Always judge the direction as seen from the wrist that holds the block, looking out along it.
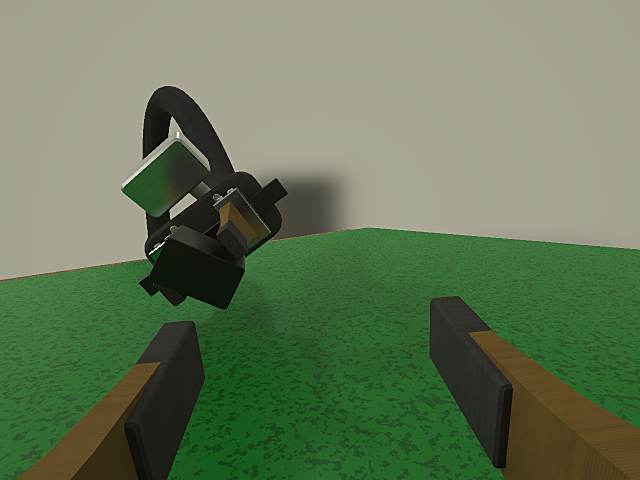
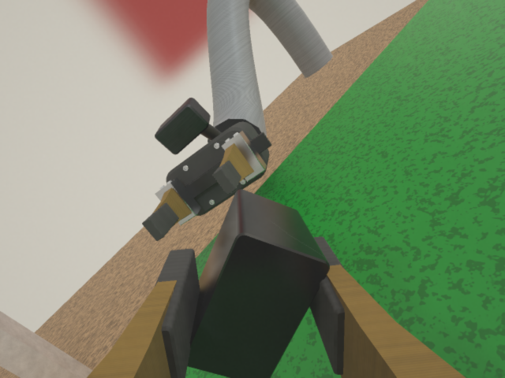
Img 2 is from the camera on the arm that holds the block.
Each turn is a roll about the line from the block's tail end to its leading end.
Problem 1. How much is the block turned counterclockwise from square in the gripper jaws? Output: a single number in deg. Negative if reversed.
-27

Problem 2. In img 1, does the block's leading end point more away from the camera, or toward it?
Toward
